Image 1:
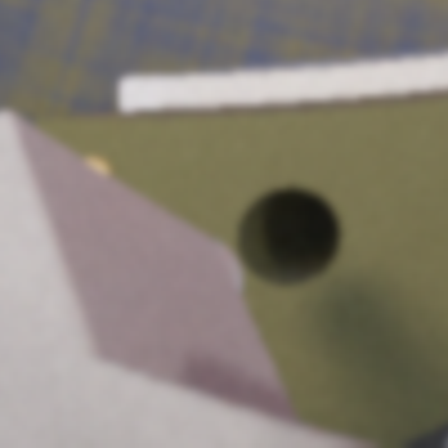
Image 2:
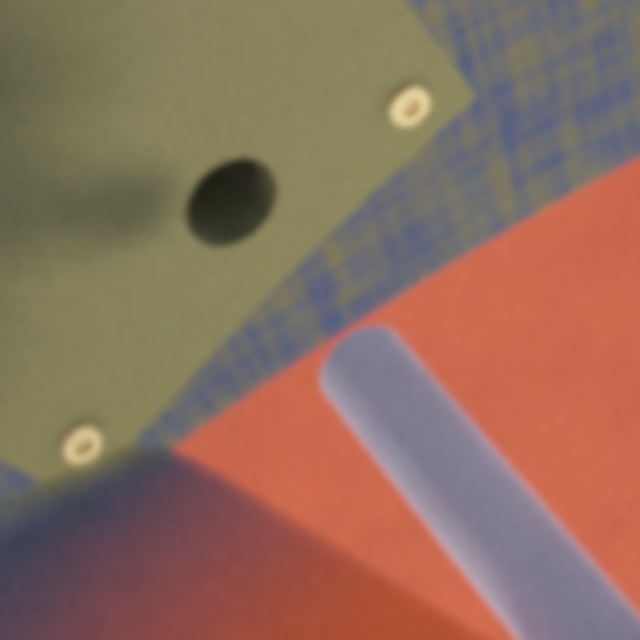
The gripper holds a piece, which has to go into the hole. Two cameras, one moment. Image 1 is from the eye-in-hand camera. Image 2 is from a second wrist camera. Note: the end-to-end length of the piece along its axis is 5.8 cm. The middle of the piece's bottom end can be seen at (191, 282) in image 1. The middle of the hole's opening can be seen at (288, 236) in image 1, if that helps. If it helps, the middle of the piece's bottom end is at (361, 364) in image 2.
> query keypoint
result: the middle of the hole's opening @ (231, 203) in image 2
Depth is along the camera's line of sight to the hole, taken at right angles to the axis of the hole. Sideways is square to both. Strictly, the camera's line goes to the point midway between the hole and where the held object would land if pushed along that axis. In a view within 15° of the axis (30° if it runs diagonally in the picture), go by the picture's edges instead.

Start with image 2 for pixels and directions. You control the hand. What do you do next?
It's lined up and straight, so guide it straight in.
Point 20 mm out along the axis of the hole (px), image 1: (219, 270)
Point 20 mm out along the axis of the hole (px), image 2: (323, 316)
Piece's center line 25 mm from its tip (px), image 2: (536, 577)
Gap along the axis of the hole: 26.8 mm
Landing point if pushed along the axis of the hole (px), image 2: (231, 204)
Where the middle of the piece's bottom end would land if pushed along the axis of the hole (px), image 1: (289, 235)
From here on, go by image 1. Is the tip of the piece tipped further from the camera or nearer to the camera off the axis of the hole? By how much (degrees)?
0 degrees
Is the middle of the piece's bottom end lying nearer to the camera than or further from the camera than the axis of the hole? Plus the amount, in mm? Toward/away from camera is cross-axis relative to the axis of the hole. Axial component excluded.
Nearer, 0.1 mm
